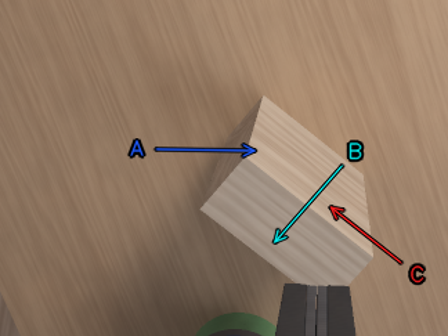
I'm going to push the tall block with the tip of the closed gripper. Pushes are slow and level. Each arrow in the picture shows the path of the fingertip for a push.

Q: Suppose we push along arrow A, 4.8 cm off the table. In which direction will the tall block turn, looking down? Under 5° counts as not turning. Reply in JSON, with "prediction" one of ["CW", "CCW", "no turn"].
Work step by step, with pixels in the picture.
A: The push goes from [156, 149] to [254, 150].
In the picture, it goes mostly right.
The center of mass is at [292, 189]. Projected to the push's height, it's at [291, 195].
The push's line passes above the center of mass.
Pushing right, above the center of mass, turns it clockwise.
Answer: {"prediction": "CW"}
